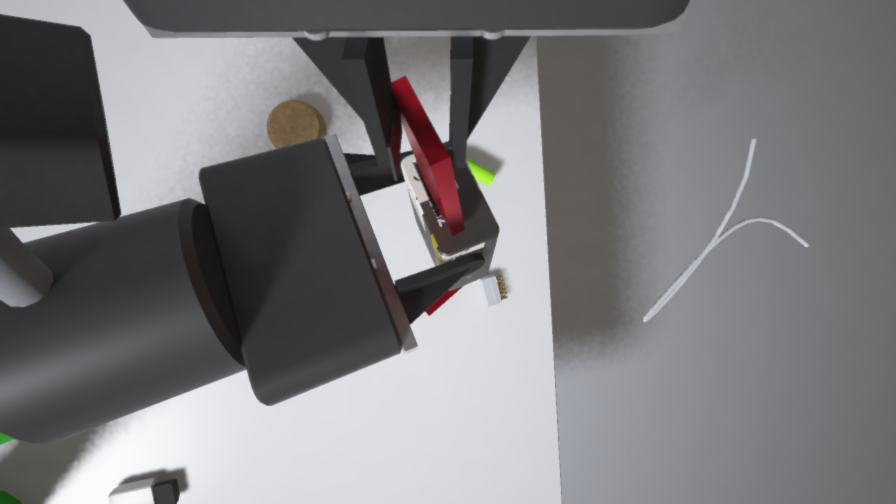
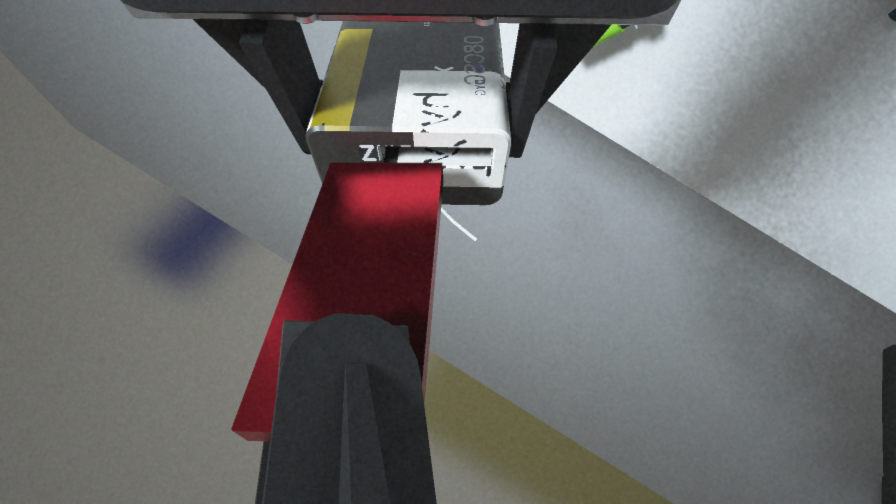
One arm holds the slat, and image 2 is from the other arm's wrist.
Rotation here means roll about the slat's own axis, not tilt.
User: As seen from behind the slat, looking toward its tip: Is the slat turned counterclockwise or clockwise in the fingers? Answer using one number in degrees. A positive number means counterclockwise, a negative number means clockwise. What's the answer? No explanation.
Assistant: +27
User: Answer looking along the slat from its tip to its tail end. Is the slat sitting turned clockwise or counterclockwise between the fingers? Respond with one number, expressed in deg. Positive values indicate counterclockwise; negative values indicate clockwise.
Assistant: -27
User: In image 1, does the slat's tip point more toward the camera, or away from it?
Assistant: Away
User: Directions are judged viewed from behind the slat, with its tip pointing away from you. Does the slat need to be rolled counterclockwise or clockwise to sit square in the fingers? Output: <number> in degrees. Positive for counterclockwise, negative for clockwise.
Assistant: -27
